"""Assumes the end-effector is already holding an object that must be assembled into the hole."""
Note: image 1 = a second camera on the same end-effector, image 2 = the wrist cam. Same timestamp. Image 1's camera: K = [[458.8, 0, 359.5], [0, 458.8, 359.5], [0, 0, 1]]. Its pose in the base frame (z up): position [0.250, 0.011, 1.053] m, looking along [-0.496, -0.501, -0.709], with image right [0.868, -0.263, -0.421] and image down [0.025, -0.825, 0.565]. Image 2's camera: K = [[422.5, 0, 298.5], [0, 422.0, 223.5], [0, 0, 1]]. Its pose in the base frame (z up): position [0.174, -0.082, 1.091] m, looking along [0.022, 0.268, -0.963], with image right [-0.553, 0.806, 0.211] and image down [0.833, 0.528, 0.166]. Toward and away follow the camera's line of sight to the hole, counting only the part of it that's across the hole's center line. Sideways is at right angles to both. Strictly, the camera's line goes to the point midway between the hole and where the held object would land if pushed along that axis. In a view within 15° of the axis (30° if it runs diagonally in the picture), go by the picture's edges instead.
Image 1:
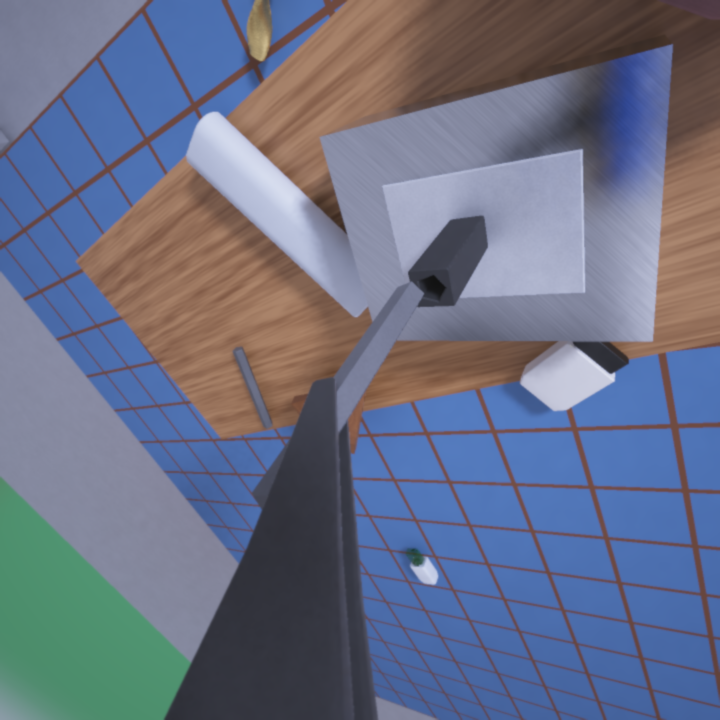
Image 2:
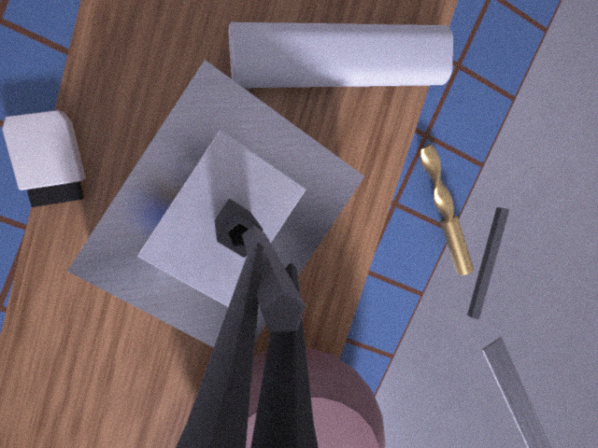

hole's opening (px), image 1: (431, 288)
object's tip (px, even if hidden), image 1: (410, 293)
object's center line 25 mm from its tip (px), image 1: (381, 337)
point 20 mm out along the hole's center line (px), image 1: (410, 318)
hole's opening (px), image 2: (240, 235)
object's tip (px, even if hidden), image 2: (253, 237)
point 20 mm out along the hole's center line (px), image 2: (244, 245)
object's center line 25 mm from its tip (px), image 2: (259, 251)
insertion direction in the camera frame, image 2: [-0.21, -0.17, 0.96]
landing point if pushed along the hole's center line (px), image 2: (251, 232)
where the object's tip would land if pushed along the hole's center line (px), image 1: (420, 280)
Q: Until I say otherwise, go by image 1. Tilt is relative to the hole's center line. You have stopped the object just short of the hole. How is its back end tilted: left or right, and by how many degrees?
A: Right, 2°
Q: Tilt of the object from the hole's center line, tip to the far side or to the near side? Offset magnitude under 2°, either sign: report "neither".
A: neither
